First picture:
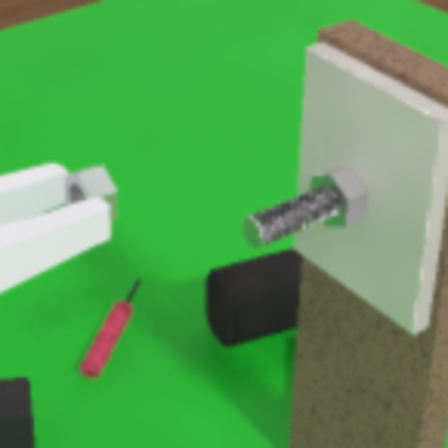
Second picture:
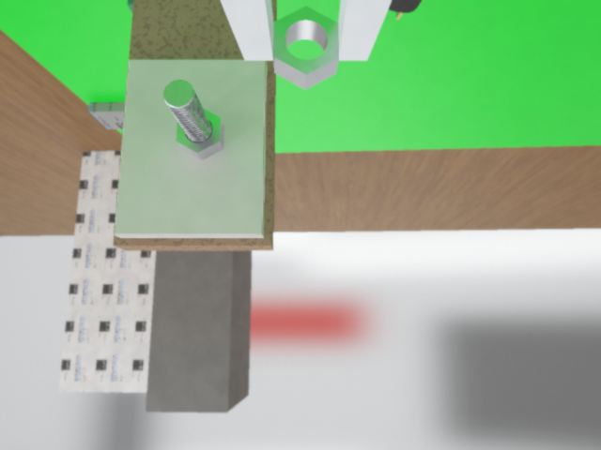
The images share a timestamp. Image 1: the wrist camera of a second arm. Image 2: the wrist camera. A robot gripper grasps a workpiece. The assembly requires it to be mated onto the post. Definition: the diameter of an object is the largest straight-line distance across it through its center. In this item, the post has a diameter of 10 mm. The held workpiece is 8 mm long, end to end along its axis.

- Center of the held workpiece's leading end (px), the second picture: (305, 57)
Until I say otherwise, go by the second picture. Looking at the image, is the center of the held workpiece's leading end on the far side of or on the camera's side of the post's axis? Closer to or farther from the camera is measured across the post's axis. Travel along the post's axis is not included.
Camera's side
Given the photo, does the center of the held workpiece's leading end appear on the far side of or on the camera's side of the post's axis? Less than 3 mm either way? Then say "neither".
Camera's side
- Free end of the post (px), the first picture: (251, 233)
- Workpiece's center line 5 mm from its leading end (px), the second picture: (305, 47)
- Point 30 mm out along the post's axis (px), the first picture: (163, 269)
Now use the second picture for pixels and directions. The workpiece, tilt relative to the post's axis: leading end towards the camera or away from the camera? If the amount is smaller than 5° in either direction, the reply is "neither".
neither
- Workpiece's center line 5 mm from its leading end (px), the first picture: (89, 197)
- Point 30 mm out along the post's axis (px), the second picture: (147, 37)
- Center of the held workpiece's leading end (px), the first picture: (104, 192)
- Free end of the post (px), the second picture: (178, 93)
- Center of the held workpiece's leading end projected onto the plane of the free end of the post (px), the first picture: (170, 169)
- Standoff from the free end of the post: 24 mm
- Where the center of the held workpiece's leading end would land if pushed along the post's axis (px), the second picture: (305, 98)
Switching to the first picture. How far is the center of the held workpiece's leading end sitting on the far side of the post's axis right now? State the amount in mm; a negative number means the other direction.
30
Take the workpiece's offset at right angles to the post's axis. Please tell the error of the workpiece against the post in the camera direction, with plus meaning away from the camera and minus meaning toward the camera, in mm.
+30 mm
